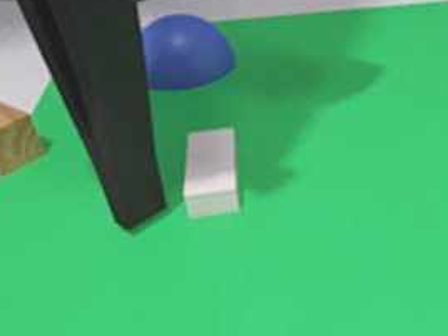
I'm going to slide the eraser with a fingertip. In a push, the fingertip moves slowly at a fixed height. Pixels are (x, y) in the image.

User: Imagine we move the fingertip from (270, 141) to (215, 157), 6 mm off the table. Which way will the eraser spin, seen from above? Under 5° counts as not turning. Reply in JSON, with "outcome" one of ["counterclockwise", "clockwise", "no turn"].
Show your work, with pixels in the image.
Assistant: In the image, it goes mostly left.
The center of mass is at (212, 170).
The push's line passes above the center of mass.
Pushing left, above the center of mass, turns it counterclockwise.
Answer: {"outcome": "counterclockwise"}
